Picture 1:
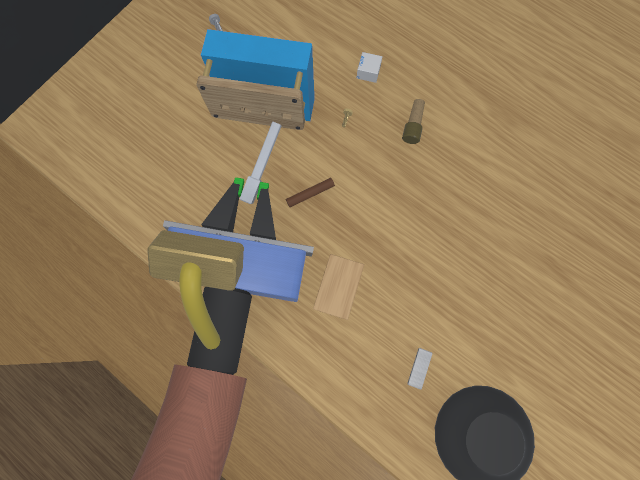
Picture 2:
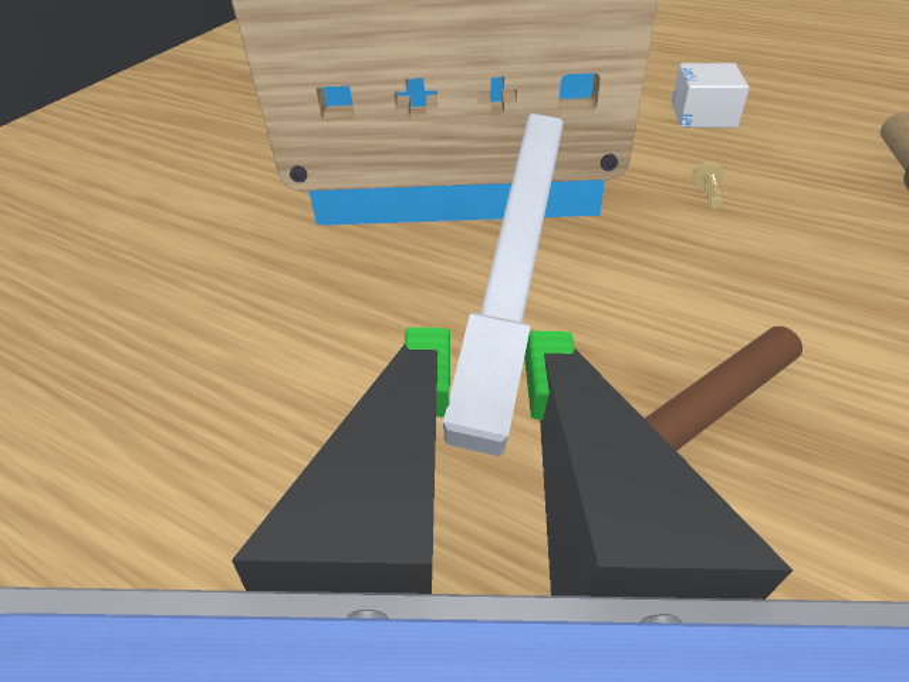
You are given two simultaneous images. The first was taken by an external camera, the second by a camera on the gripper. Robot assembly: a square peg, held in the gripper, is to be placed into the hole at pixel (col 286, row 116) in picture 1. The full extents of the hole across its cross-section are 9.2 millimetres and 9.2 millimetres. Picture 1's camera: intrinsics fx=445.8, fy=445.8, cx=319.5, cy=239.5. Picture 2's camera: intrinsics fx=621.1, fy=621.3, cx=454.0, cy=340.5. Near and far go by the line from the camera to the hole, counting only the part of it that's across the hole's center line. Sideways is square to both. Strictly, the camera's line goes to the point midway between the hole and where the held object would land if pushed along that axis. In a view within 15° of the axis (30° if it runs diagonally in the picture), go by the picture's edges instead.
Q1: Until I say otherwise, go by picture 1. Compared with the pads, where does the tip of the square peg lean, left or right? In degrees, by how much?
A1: Right, 12°
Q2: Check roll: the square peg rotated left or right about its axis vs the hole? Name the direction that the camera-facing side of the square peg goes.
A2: Right
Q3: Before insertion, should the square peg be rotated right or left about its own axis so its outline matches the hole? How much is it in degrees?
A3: Left, 5°
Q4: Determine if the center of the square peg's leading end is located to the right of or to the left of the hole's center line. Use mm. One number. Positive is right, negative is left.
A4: -7.2
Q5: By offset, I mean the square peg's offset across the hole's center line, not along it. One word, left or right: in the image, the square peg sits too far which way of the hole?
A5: left
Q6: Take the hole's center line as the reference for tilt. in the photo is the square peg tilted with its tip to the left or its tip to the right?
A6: right
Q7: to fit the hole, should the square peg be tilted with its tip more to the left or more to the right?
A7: left
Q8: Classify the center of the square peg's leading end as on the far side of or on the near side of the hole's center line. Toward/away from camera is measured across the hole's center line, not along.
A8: Far side
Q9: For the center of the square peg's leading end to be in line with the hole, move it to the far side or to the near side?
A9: Near side
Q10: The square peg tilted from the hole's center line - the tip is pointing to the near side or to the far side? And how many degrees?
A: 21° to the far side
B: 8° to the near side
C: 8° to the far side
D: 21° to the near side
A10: D
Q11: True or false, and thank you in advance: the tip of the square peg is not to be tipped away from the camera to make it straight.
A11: False
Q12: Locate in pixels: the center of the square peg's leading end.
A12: (277, 123)
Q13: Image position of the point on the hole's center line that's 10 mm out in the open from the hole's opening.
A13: (284, 126)
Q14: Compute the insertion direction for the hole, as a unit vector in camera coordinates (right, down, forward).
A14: [0.16, -0.96, 0.23]
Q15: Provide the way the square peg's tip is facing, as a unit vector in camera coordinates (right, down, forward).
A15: [0.38, -0.92, -0.11]
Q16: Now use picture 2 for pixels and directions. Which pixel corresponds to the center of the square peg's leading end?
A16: (543, 129)
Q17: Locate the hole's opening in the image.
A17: (579, 93)
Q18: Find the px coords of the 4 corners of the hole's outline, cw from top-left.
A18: (561, 74), (601, 72), (596, 111), (557, 113)
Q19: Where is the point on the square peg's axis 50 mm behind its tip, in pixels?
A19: (502, 312)
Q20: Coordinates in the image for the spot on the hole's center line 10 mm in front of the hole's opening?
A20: (585, 112)
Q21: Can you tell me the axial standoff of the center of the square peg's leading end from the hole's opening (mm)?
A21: 5.7 mm
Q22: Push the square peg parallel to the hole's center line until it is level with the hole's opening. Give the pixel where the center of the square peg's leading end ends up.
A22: (541, 118)
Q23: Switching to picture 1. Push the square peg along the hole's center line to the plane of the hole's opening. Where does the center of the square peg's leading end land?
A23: (278, 118)
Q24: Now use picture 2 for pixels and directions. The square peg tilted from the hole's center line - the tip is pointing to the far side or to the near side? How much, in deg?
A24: Near side, 14°
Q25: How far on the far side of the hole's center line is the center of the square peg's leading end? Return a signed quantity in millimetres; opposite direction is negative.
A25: +2.8
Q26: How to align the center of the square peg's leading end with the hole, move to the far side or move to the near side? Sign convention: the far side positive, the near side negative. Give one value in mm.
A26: -2.8
